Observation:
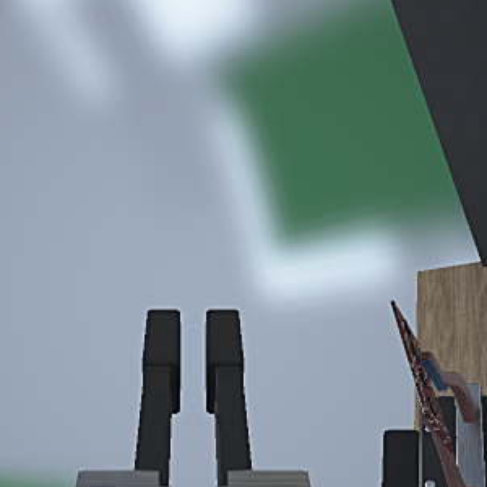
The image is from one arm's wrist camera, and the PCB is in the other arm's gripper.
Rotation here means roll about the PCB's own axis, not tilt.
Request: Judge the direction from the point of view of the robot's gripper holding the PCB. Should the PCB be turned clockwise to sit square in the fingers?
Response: No

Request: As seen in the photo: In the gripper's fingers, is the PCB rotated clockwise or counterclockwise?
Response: Counterclockwise
